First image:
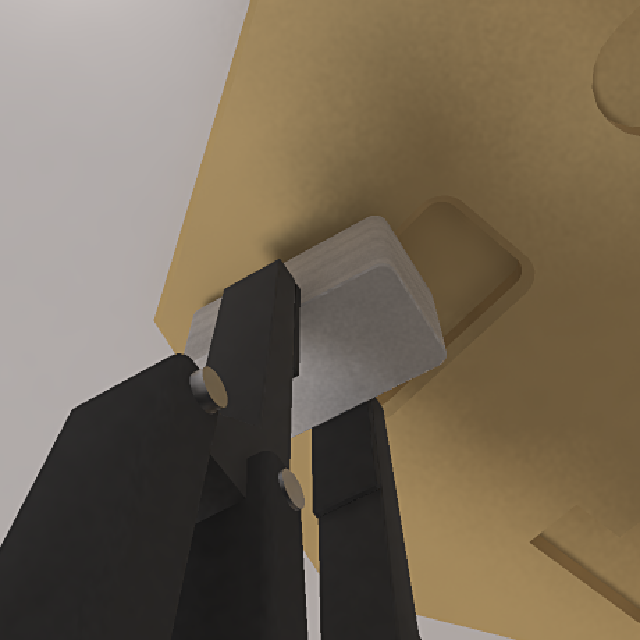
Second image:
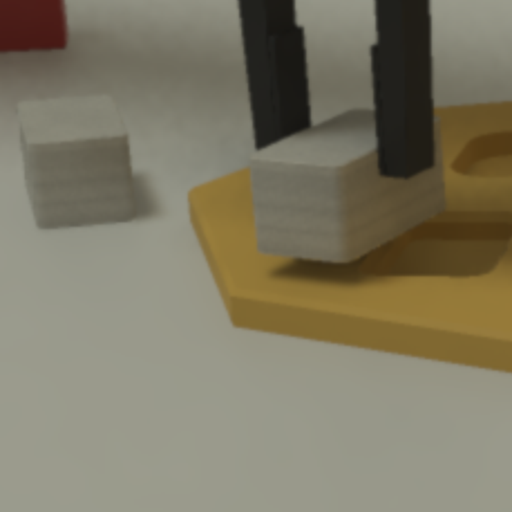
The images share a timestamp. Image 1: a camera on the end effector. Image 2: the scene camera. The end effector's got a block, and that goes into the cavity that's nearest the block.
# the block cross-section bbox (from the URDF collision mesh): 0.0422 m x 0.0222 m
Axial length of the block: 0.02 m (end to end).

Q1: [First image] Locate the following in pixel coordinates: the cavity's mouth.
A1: (407, 314)
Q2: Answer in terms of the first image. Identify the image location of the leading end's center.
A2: (312, 308)
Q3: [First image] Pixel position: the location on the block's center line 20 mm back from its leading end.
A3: (311, 365)
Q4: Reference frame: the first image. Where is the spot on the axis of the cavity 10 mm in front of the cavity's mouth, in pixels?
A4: (412, 340)
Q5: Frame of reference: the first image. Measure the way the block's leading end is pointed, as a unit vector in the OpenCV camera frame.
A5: [0.01, -0.41, 0.91]
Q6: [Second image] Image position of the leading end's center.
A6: (354, 230)
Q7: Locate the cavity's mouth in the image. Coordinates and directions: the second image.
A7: (445, 242)
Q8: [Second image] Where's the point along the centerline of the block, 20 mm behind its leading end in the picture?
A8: (346, 137)
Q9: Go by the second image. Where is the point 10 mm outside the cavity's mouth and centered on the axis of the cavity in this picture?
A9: (442, 196)
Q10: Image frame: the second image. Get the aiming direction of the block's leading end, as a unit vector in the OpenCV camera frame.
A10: [0.01, 0.93, 0.36]
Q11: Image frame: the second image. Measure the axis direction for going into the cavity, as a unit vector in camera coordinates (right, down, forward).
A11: [0.00, 0.94, 0.35]
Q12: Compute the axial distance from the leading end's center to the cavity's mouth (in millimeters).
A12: 5.1 mm
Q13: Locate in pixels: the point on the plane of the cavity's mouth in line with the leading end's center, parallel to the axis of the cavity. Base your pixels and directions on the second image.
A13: (356, 253)
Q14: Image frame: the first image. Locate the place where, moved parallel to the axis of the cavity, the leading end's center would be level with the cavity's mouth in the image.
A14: (311, 295)
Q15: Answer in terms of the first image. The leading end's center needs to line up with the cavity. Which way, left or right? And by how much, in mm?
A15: Right, 18.2 mm
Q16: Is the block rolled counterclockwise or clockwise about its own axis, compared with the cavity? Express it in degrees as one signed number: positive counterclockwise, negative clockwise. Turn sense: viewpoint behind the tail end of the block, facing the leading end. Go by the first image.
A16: -17.7
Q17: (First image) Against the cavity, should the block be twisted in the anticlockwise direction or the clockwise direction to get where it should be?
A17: anticlockwise
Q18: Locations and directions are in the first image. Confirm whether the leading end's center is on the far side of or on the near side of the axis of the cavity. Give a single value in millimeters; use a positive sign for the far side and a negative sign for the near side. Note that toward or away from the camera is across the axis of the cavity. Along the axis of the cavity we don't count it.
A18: -6.5
